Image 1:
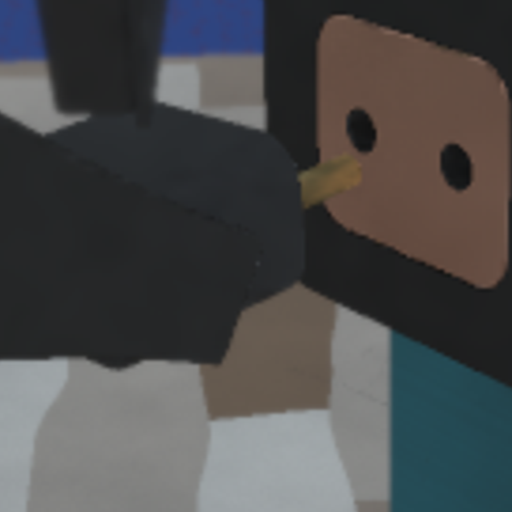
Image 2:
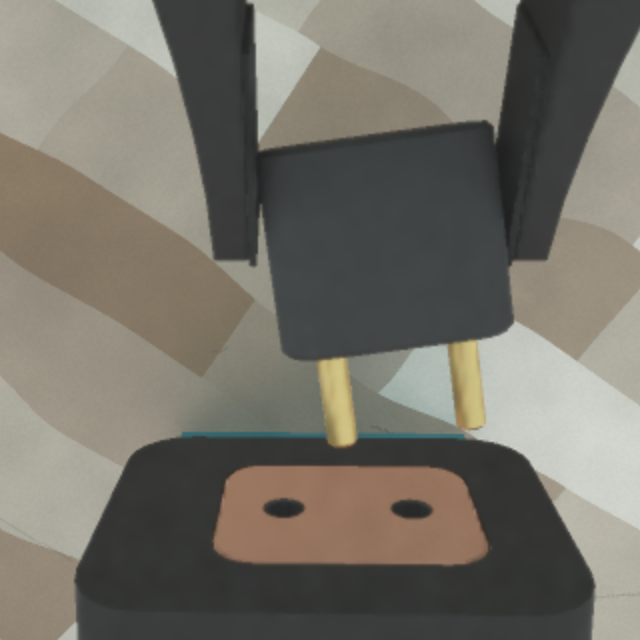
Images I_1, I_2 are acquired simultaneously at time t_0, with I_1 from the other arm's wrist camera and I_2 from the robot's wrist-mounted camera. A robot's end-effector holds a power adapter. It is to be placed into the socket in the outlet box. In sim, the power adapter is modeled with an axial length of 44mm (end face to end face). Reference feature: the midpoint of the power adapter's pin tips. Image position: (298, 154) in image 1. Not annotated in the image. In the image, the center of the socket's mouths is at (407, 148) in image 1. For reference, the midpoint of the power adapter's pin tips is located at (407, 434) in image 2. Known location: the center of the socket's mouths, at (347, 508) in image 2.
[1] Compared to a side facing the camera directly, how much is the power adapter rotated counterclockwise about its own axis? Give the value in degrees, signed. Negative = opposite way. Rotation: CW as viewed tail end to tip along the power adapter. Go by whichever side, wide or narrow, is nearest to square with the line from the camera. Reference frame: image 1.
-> -28
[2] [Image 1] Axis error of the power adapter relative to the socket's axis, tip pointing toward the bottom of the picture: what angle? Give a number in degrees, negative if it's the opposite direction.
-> -6
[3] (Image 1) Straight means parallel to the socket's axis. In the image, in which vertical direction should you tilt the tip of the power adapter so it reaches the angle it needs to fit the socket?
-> Down
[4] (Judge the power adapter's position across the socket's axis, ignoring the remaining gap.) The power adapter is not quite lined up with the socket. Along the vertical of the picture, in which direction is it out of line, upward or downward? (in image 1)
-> Upward
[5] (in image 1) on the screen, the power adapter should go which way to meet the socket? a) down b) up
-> a
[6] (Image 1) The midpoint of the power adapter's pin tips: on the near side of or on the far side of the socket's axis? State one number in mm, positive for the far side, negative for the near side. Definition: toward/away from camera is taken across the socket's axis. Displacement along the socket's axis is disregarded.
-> 8.0
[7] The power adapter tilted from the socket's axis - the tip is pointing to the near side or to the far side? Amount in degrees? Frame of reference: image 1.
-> 6° to the far side
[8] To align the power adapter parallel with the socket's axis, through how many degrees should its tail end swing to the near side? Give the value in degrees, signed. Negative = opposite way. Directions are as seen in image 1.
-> -6
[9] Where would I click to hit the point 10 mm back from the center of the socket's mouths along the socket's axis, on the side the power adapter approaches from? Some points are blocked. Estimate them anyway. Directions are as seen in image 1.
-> (348, 165)
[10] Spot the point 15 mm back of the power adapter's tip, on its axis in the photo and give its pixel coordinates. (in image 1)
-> (216, 189)
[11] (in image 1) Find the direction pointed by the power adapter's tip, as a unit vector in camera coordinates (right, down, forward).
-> [0.67, -0.28, 0.69]
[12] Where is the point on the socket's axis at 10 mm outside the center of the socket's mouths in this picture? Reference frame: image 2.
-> (348, 445)
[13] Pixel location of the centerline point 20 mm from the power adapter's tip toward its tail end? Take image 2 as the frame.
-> (390, 302)
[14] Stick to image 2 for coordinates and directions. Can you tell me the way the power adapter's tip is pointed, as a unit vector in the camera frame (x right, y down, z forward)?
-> [0.14, 0.98, 0.14]
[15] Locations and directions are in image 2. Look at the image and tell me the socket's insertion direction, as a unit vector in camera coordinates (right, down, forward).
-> [0.00, 0.98, 0.20]
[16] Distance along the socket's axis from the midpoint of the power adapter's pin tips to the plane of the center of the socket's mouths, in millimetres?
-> 11.5 mm
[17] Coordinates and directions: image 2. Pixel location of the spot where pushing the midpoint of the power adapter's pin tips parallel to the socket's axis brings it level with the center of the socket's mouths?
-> (405, 507)
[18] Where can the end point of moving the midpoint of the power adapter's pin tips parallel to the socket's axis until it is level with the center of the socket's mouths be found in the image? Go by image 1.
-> (365, 135)
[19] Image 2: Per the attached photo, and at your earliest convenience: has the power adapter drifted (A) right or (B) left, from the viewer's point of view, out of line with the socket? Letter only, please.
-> A
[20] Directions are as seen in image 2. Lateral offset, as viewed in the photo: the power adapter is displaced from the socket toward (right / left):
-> Right
